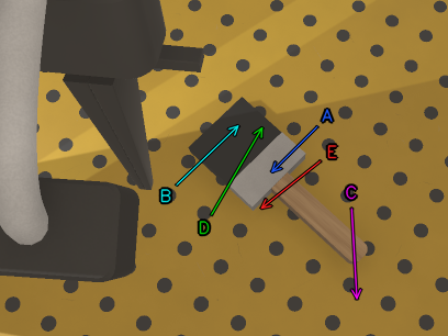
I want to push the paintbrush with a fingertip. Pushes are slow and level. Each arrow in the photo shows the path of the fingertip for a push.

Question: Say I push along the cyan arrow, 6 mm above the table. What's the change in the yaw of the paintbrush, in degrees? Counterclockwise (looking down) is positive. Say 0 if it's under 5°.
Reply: -27
